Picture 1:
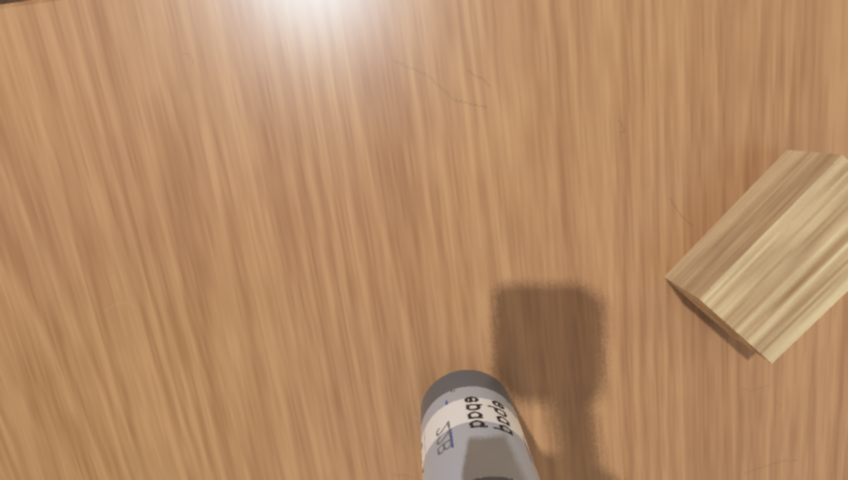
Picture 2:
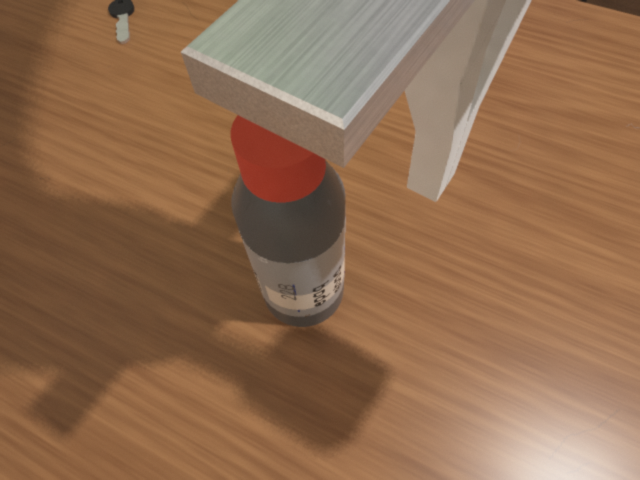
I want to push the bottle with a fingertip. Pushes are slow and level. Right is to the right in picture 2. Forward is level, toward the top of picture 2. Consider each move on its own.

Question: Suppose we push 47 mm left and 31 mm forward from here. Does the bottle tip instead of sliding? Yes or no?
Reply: Yes

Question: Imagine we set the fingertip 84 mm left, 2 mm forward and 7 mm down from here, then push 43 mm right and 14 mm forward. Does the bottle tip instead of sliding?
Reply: Yes.
